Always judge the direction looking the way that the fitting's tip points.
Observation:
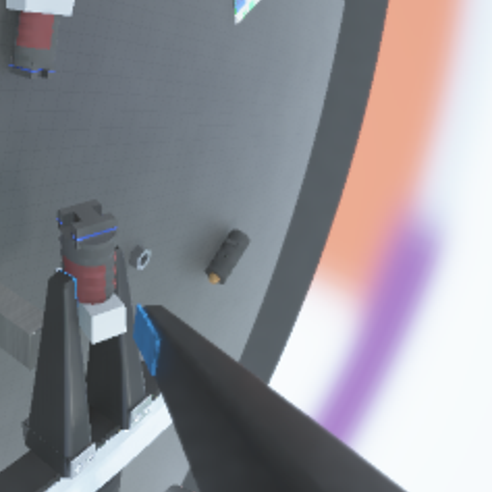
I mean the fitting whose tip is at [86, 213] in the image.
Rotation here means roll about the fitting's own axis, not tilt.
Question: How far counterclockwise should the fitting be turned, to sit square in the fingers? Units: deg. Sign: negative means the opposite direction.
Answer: -20.1
